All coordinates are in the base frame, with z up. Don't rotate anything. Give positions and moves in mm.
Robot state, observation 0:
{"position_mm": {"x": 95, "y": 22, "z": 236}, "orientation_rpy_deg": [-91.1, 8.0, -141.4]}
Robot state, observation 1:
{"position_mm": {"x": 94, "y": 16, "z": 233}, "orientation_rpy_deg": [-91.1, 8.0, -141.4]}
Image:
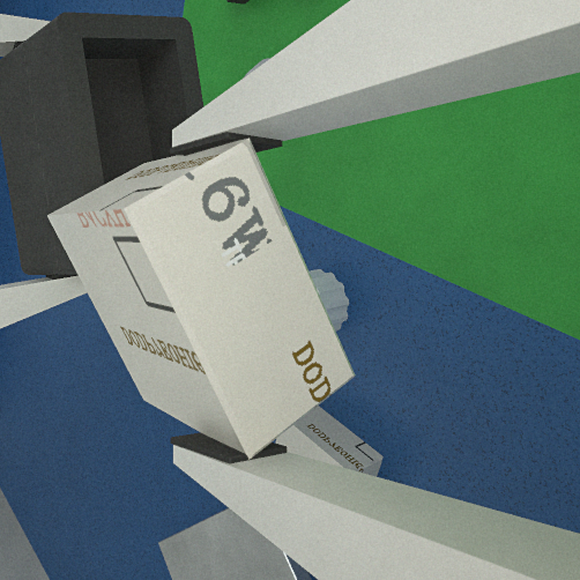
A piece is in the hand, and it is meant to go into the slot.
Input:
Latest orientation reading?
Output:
[-91.1, 8.0, -141.4]

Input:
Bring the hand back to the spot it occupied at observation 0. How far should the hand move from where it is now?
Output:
{"x": 1, "y": 6, "z": 3}
